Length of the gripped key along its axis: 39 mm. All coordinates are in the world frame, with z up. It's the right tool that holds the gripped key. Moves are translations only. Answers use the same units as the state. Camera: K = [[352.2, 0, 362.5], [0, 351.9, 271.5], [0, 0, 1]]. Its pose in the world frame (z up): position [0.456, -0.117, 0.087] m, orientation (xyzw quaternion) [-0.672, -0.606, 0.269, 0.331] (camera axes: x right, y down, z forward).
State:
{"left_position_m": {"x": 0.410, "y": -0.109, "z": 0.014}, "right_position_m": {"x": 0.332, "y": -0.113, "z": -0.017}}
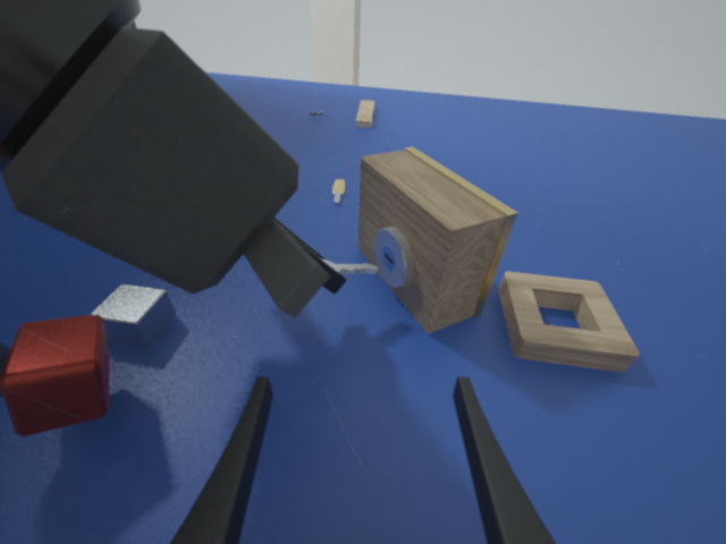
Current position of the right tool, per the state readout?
{"x": 0.332, "y": -0.113, "z": -0.017}
